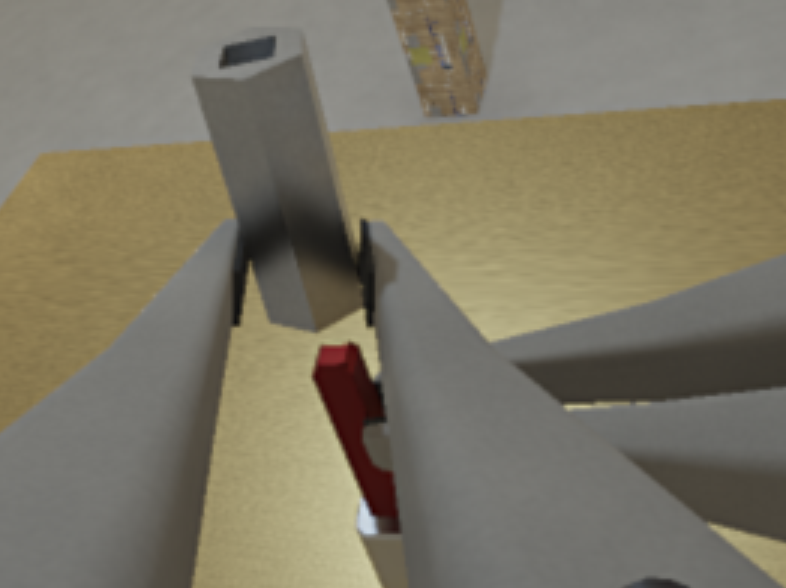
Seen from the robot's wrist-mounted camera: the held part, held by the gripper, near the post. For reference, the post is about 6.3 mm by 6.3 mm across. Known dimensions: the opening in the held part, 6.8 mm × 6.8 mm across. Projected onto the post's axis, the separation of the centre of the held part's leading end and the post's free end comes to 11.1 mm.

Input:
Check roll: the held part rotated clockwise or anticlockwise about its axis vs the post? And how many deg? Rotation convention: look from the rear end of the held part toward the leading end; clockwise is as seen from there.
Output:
anticlockwise, 12°
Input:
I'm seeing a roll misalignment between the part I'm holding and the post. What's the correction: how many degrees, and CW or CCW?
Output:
12° CW
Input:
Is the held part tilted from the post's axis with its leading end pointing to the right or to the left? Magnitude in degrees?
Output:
left, 5°
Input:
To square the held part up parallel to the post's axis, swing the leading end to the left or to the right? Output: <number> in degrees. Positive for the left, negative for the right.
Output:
-5
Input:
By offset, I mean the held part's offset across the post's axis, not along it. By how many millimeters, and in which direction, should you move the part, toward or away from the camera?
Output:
1.0 mm away from the camera
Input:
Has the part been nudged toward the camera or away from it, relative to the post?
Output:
Toward it
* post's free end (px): (332, 354)
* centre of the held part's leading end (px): (317, 299)
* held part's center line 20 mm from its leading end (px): (283, 177)
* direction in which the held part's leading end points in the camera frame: [0.22, 0.85, 0.49]
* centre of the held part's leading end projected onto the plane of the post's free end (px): (340, 356)
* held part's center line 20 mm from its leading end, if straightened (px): (271, 182)
